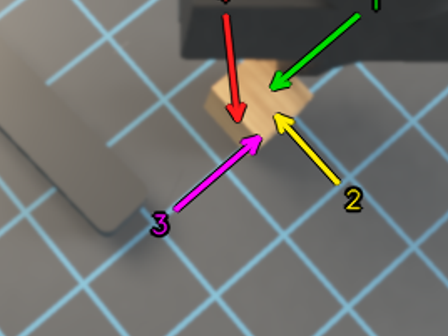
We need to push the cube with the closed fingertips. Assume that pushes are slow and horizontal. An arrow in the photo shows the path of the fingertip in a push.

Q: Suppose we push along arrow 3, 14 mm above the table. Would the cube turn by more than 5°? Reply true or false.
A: true
